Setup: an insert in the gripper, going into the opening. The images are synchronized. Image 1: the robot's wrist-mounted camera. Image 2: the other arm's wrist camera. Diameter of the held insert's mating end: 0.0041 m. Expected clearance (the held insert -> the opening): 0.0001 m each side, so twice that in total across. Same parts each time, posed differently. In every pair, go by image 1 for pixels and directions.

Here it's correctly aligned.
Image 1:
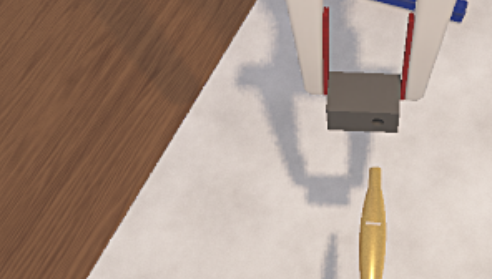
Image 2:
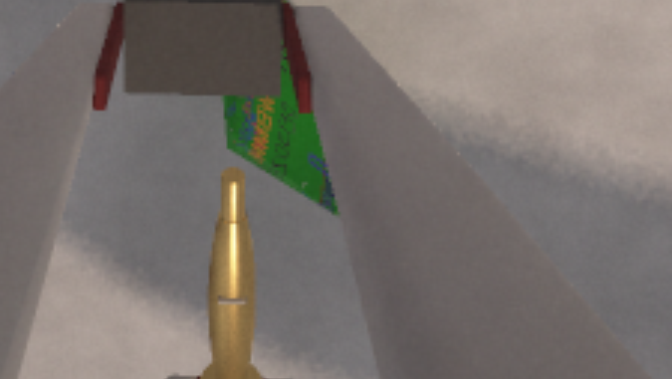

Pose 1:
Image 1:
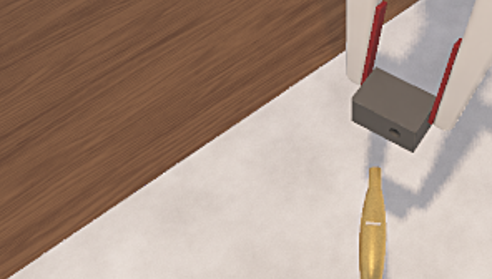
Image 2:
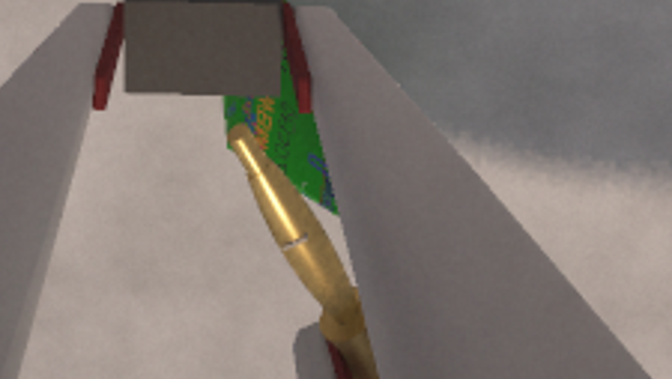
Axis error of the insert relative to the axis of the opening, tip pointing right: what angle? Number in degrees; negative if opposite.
-29
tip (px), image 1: [375, 169]
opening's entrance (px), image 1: [394, 132]
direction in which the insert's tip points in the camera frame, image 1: [0.03, -0.85, 0.53]

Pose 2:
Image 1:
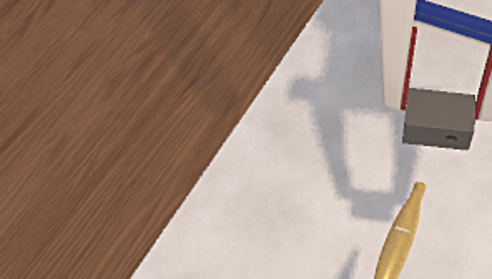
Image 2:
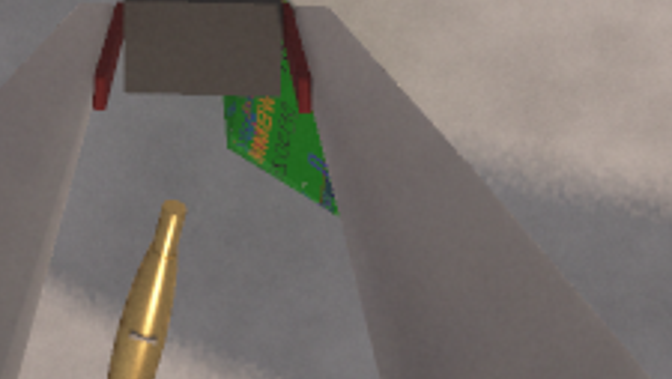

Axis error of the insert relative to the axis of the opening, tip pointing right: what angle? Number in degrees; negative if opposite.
13
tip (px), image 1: [420, 185]
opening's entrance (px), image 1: [451, 138]
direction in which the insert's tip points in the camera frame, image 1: [0.34, -0.71, 0.61]

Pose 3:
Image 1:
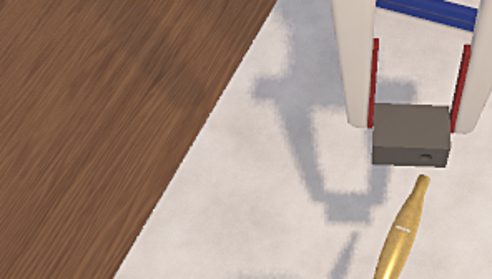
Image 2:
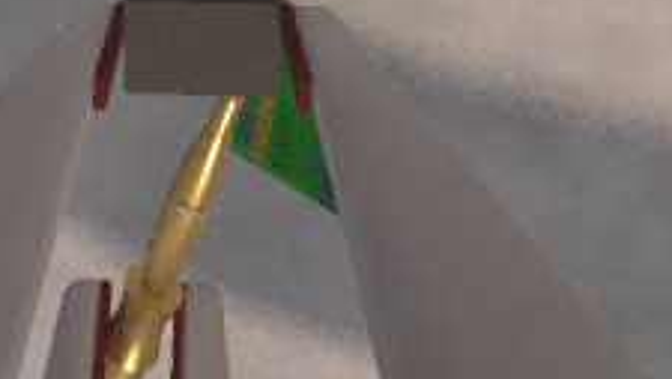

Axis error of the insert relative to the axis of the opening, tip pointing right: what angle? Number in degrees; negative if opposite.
20
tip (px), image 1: [424, 177]
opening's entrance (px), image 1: [425, 157]
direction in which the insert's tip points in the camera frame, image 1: [0.37, -0.79, 0.48]

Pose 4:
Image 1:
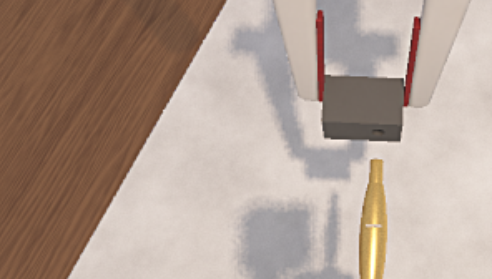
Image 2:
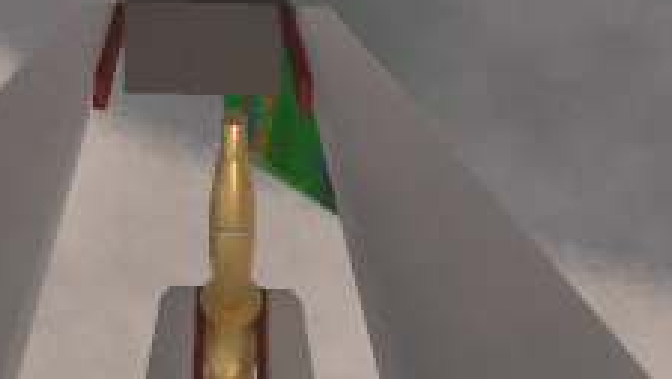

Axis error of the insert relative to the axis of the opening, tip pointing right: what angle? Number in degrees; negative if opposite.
0
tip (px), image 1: [376, 160]
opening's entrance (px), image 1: [378, 132]
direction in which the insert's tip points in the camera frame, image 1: [0.05, -0.95, 0.30]

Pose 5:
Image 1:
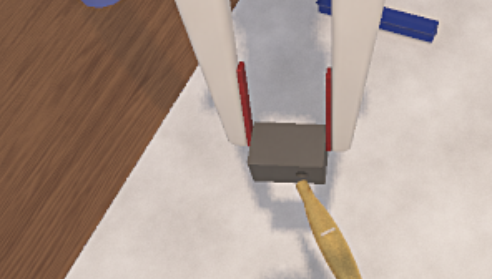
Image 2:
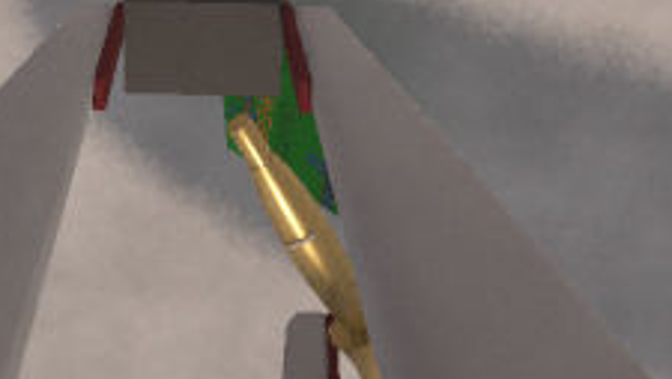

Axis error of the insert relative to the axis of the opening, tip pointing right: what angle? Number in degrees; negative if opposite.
-29
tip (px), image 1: [301, 183]
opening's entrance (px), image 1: [301, 174]
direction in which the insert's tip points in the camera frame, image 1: [-0.47, -0.75, 0.47]
